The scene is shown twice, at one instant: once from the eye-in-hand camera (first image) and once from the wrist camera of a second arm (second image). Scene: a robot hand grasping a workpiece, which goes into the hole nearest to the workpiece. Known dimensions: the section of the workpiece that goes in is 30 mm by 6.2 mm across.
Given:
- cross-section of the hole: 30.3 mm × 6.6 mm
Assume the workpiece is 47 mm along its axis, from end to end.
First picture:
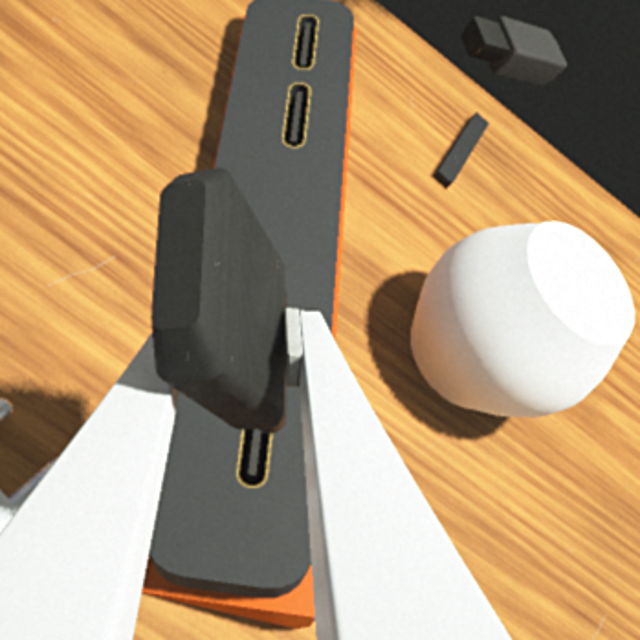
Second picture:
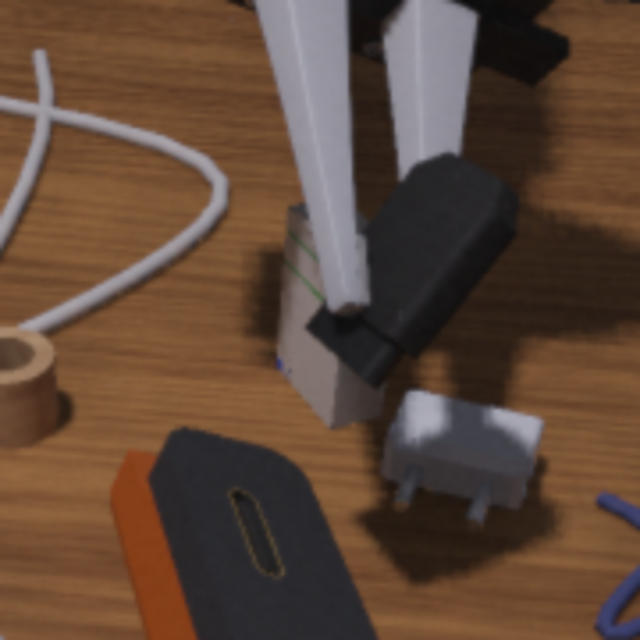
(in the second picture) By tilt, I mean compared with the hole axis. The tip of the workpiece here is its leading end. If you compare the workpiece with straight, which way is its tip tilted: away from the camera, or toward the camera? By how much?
Toward the camera, 21 degrees

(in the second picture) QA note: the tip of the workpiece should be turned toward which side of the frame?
Right

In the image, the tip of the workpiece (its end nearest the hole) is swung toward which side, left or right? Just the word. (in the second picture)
left

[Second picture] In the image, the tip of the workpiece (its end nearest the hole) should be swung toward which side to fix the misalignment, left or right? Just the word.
right

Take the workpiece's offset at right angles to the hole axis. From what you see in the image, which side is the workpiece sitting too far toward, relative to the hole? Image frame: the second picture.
The left

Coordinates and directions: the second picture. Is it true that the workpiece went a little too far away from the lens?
Yes

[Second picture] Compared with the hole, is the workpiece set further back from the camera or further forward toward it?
Further back

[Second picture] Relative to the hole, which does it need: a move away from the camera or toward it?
toward
